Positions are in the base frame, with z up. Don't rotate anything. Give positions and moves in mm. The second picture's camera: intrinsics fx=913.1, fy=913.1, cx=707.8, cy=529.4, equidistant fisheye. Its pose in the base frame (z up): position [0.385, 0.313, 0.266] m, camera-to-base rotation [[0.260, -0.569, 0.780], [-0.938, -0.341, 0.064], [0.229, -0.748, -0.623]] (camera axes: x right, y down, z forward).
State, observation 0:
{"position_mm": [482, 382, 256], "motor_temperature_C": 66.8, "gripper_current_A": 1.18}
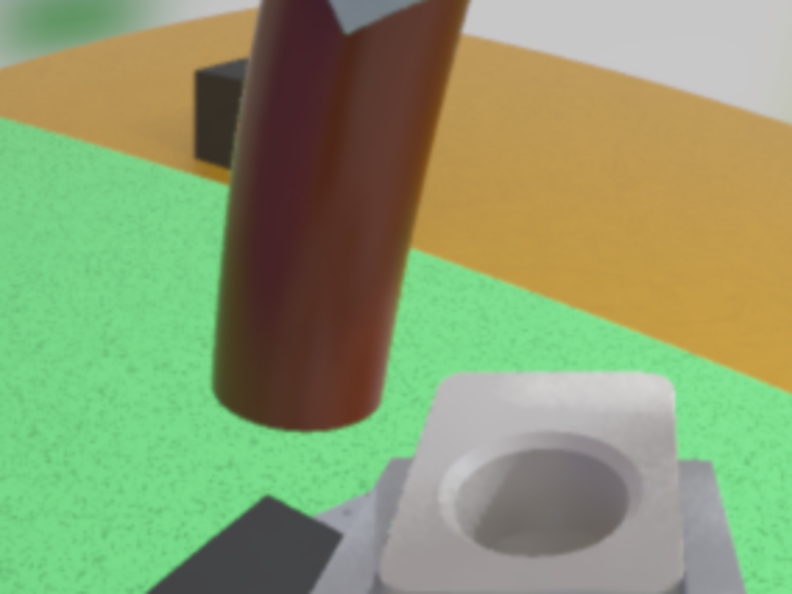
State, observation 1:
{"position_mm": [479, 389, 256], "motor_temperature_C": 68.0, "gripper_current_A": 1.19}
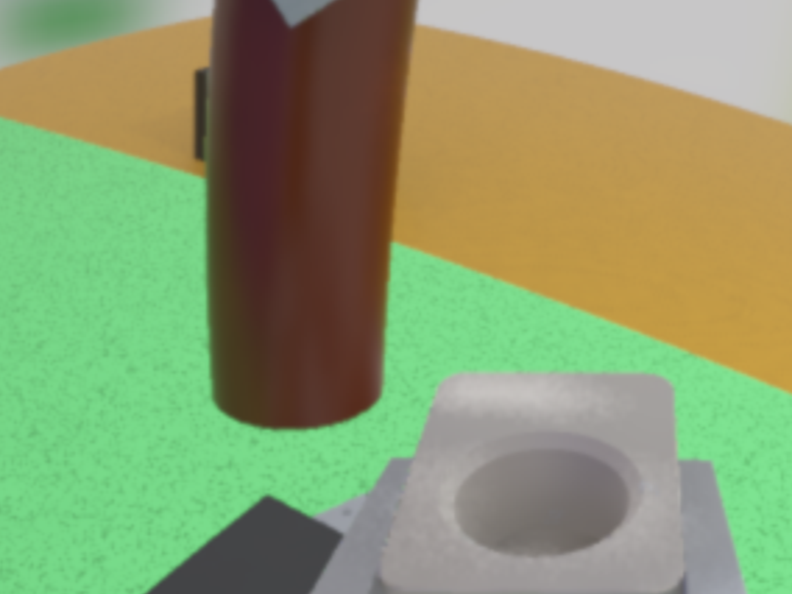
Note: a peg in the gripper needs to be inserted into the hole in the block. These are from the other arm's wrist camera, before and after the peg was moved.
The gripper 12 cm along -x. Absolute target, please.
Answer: [359, 389, 256]
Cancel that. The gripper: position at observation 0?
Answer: [482, 382, 256]
